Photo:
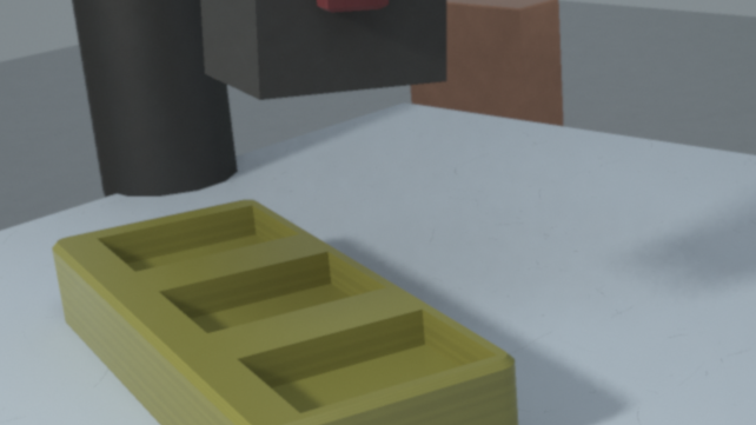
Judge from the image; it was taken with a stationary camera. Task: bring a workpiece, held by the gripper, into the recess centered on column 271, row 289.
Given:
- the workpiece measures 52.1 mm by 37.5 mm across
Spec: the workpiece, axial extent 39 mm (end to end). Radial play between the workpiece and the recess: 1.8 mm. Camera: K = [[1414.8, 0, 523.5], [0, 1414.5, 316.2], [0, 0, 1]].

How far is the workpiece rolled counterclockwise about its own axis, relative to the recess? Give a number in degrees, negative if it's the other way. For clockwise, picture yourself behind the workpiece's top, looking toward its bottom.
0

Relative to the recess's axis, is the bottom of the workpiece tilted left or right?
left

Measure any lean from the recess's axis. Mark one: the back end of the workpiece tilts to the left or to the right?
right

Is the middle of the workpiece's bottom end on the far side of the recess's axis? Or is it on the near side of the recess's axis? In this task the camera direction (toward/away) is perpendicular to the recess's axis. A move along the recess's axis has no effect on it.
near side

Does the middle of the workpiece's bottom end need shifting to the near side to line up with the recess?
no

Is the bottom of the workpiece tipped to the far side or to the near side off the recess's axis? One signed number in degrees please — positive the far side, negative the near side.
-1

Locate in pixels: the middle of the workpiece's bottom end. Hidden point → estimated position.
(325, 77)

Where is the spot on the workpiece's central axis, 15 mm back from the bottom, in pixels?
(323, 20)

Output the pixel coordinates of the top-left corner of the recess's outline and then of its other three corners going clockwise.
(158, 291), (327, 251), (386, 287), (207, 333)

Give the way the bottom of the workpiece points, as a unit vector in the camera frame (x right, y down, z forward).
[-0.02, 0.94, 0.35]

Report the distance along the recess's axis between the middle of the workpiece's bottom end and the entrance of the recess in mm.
68 mm

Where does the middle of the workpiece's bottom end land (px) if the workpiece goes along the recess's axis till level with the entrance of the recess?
(349, 317)
